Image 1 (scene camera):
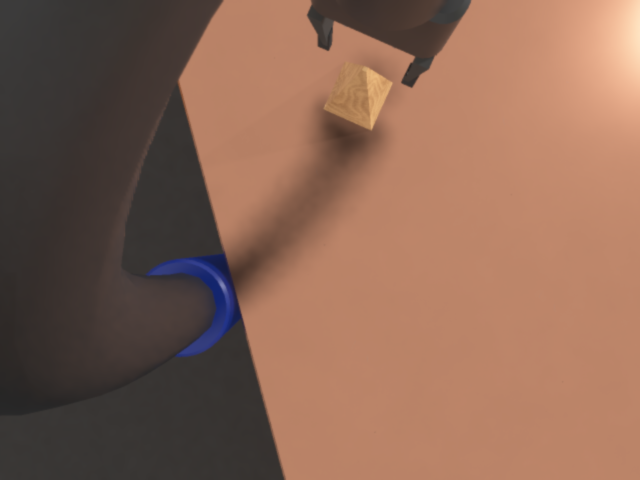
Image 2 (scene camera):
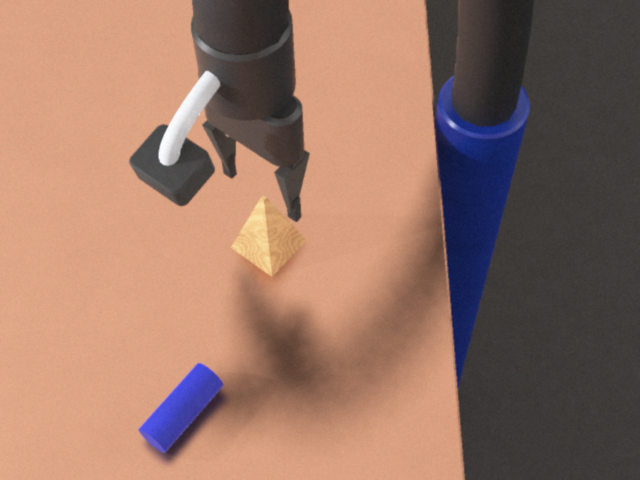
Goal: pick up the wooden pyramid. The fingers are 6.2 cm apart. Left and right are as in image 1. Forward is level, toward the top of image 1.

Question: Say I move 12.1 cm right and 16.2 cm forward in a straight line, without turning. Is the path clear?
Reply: Yes.
